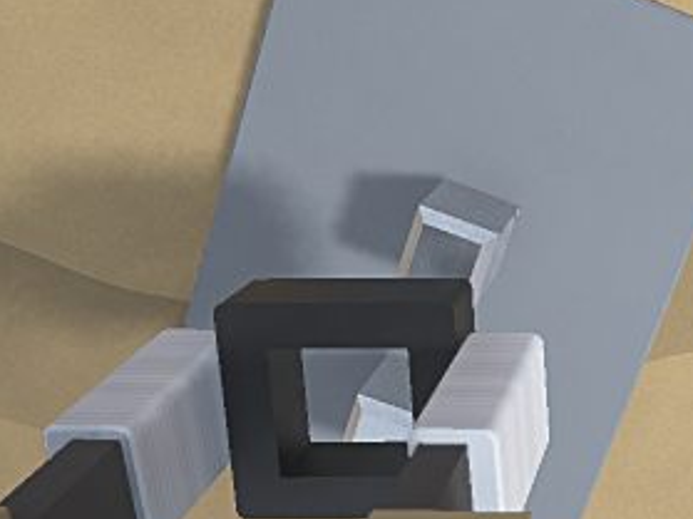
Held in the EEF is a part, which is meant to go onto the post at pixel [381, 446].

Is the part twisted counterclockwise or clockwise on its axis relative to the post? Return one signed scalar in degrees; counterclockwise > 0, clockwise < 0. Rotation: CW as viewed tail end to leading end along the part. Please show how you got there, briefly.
Across its leading end, its midline runs from x=259, y=382 to x=478, y=381
Matched to the post, that would run from x=263, y=344 to x=473, y=418
So it's rolled about 22° counterclockwise
So: 22
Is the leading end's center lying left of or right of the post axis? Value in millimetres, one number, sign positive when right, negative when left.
10.6
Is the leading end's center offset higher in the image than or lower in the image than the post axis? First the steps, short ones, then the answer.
Leading end at x=369, y=382, post at x=381, y=446
Gap along the axis ≈ 31.9 mm
Pushed straight on, it lands at x=429, y=303
Its miss has a component of 142.9 px up in the image
Scale that way ≈ 5.43 px/mm
Offset = 142.9 / 5.43 = 26.3 mm
So: Higher
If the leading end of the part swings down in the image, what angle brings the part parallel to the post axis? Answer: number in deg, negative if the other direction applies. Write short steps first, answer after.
Leading end at x=369, y=382
10 mm back along its center line: x=347, y=408
If it were straight, that would be at x=345, y=412
The difference has a component of 4.0 px up in the image
At about 6.91 px/mm, that's 4.0 / 6.91 = 0.6 mm
Its tail end leans asin(0.6 / 10) = 3° that way, so its leading end points down in the image
So: -3
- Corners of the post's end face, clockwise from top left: x=361, y=412, x=417, y=431, x=401, y=479, x=346, y=460
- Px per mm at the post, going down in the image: 5.2
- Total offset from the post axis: 28.4 mm
